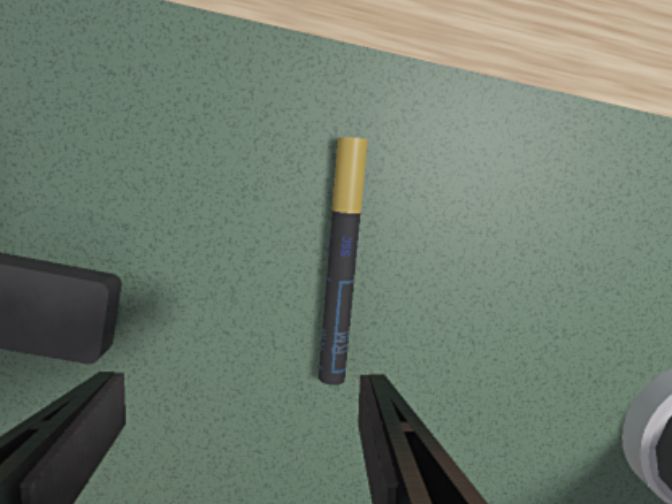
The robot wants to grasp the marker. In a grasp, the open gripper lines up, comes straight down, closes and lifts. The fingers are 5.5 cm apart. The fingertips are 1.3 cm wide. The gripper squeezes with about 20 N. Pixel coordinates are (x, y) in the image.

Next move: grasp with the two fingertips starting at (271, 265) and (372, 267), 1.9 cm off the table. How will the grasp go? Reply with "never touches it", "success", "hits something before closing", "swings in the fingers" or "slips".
never touches it
